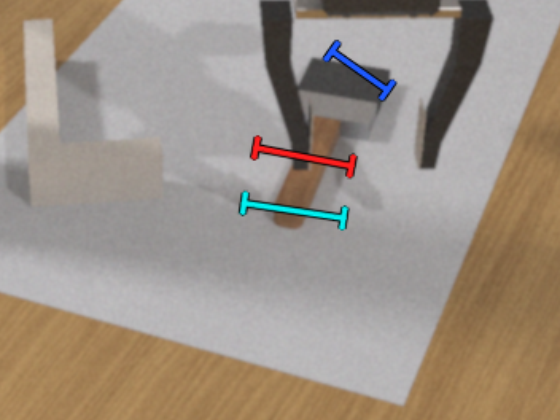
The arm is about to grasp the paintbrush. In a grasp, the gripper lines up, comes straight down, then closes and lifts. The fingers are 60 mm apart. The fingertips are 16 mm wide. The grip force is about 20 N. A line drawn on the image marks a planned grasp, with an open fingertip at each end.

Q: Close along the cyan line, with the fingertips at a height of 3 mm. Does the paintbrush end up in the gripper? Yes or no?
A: Yes
